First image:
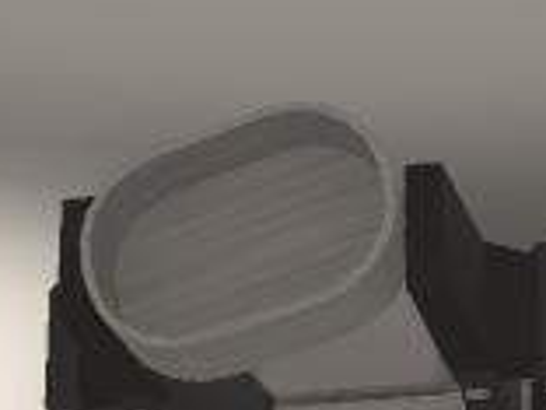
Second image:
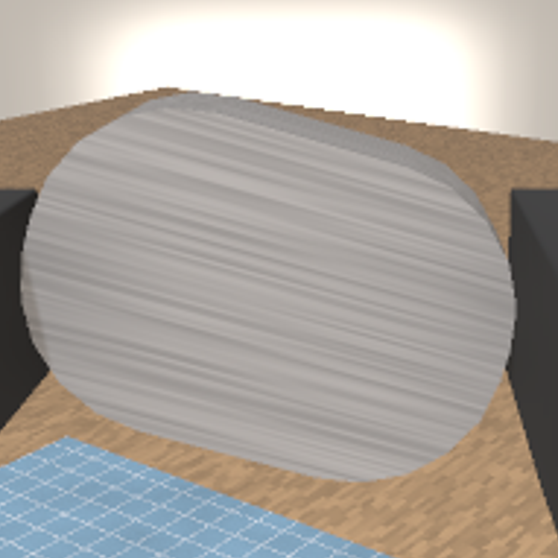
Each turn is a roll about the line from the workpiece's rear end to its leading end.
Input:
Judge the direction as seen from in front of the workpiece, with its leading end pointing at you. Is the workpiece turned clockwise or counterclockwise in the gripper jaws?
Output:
Counterclockwise
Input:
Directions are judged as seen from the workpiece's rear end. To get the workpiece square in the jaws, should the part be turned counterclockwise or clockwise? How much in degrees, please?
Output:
16° counterclockwise
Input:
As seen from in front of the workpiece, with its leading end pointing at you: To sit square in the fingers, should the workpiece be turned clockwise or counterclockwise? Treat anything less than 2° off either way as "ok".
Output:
Clockwise
